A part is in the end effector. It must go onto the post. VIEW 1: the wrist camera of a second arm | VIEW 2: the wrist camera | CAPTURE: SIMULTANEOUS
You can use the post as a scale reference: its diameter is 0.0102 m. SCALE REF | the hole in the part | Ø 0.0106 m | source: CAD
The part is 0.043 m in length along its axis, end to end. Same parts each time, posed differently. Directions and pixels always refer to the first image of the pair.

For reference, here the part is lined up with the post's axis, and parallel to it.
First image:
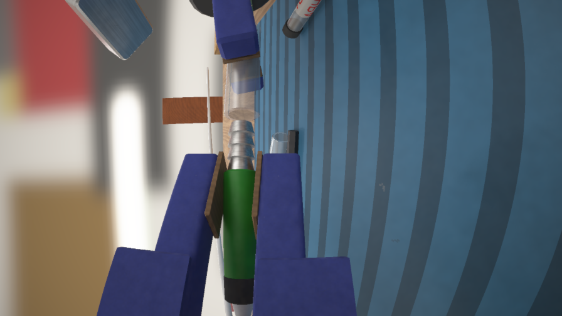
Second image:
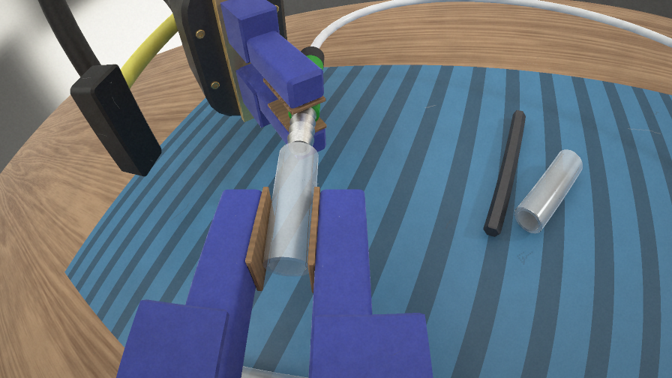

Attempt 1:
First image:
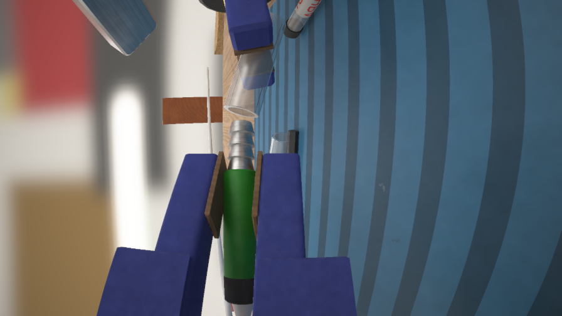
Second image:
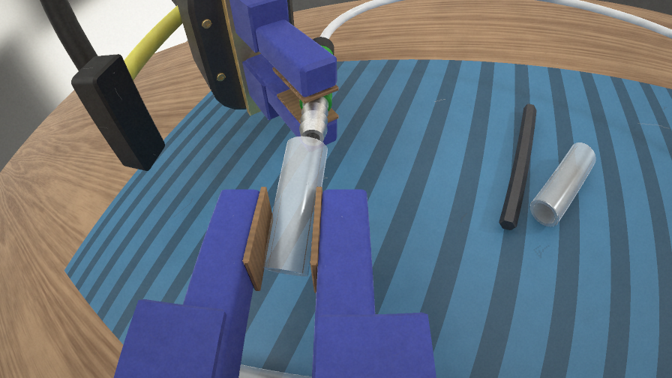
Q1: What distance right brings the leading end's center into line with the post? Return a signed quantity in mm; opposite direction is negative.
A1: 0.3
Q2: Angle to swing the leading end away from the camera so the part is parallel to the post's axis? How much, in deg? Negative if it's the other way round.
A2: -10
